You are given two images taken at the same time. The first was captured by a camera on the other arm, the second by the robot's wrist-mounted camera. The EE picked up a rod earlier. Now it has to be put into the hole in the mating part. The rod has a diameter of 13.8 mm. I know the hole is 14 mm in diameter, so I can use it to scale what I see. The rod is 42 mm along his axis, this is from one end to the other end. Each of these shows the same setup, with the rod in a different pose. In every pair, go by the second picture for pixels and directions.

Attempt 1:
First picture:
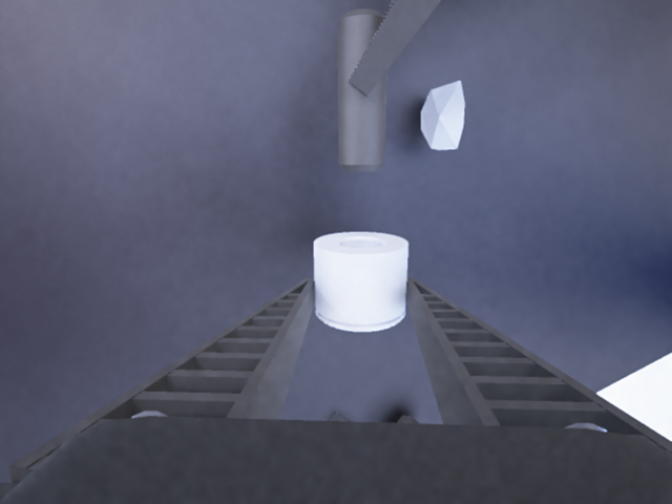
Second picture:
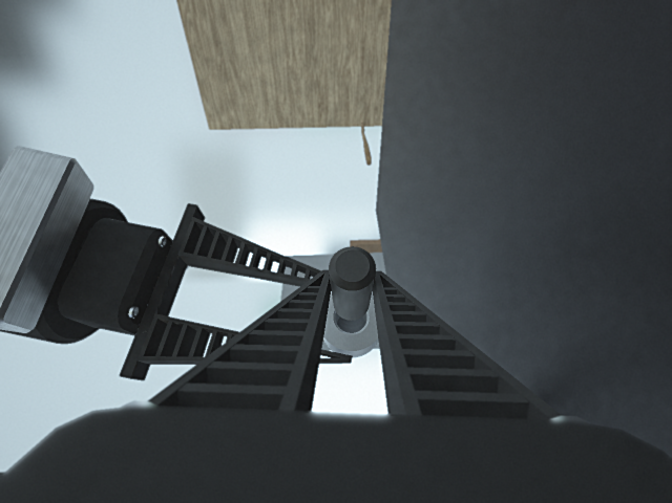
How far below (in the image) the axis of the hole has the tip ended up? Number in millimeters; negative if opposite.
0.0
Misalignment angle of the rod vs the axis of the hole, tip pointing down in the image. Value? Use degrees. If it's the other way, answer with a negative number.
0.2
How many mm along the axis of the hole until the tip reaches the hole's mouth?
21.9 mm

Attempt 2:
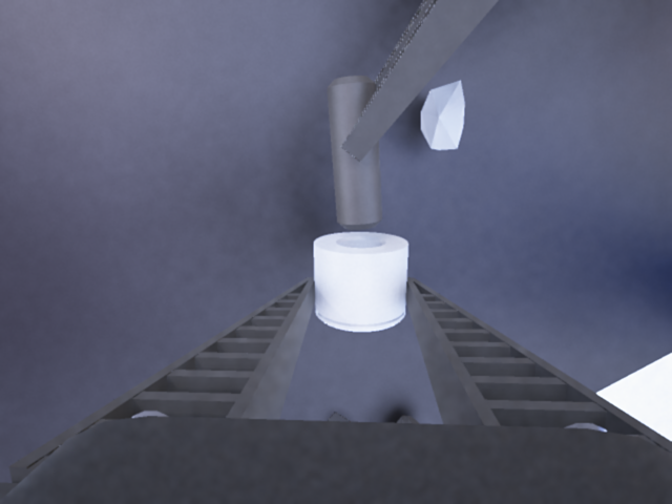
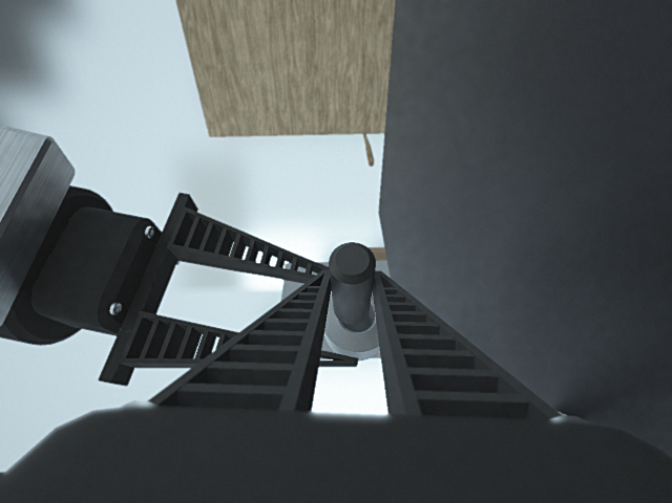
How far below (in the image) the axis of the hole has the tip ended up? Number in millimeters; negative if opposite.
-0.7
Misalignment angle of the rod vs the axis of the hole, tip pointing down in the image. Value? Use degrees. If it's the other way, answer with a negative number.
4.1
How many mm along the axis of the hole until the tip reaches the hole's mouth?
5.5 mm

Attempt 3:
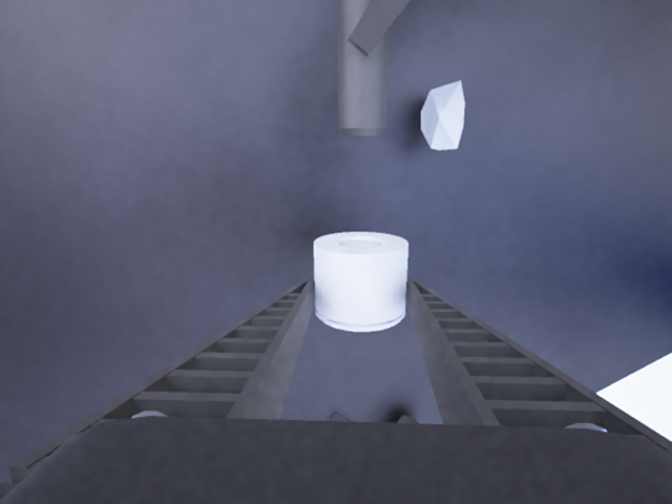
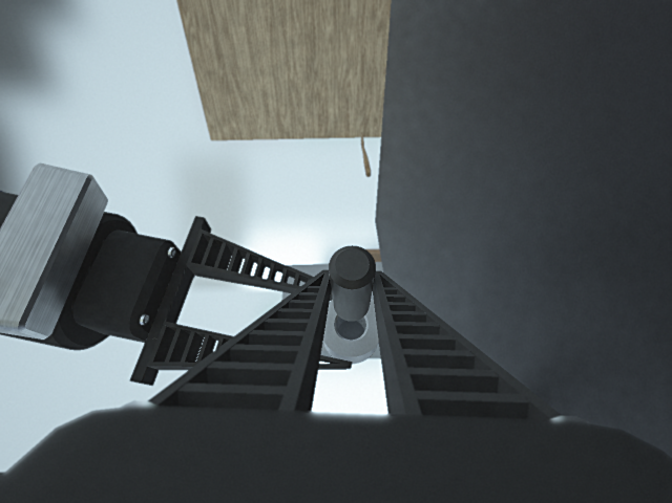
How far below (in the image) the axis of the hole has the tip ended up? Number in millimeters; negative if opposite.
0.0
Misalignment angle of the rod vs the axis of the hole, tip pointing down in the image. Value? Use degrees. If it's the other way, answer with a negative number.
0.0
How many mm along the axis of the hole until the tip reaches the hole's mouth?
31.9 mm

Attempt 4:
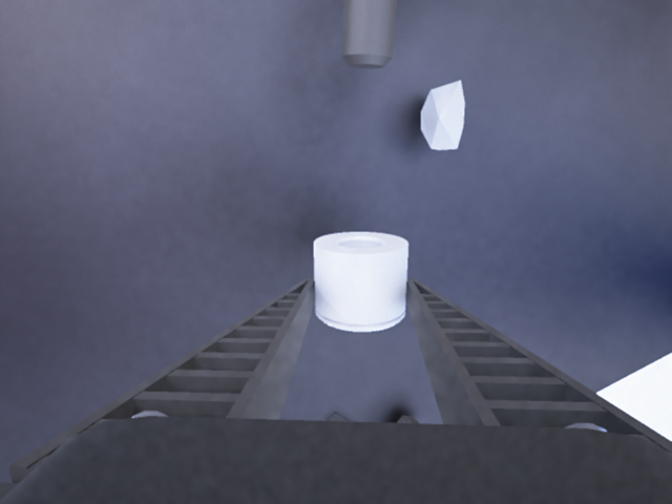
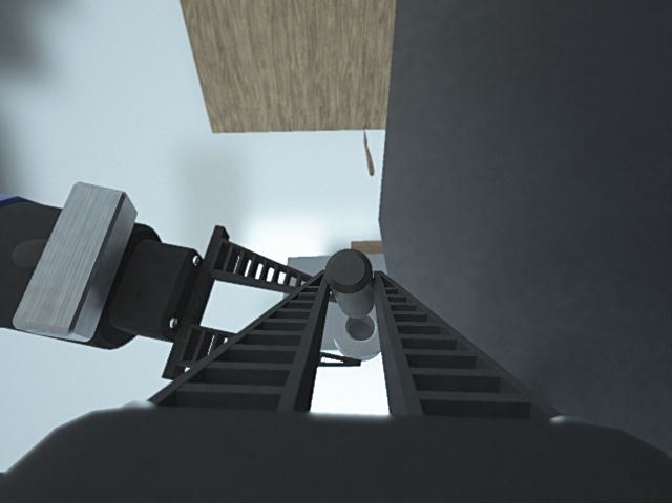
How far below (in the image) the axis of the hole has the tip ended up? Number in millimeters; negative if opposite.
0.4
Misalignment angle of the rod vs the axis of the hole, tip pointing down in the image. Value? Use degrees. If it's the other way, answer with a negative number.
-2.1
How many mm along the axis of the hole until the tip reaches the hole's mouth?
50.1 mm
